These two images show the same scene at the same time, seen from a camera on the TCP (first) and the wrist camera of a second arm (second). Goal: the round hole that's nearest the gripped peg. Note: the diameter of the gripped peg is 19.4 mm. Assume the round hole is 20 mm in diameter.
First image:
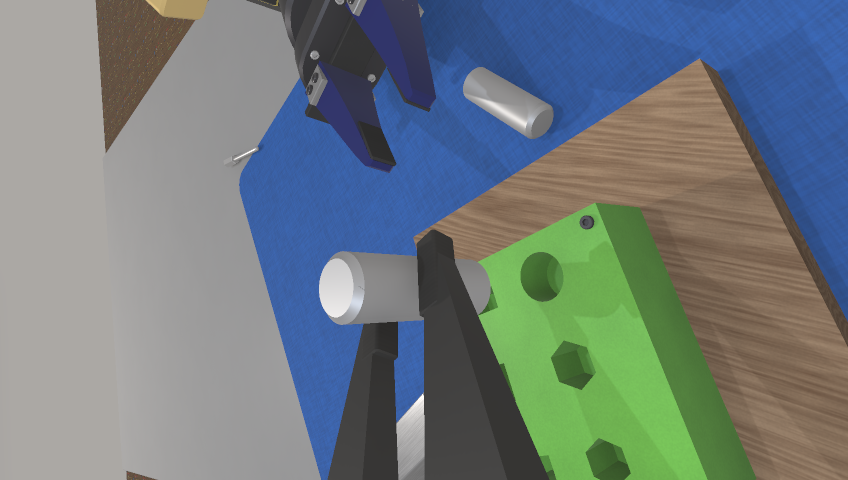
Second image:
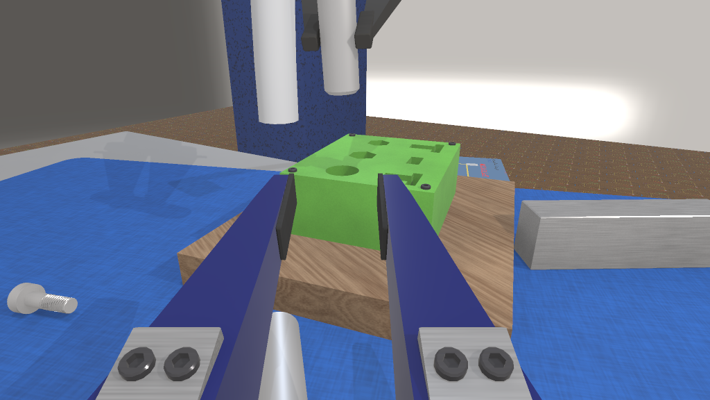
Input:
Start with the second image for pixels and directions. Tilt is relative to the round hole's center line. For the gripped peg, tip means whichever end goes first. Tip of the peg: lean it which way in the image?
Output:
Left

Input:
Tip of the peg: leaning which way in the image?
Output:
Right

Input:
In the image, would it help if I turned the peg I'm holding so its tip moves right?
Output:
No

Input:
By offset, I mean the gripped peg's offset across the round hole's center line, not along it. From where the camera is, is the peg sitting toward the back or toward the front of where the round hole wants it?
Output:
back

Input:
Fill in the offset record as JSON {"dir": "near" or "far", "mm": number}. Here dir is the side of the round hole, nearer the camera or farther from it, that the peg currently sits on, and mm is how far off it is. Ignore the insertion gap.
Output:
{"dir": "far", "mm": 2.0}

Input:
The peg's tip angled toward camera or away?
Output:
away
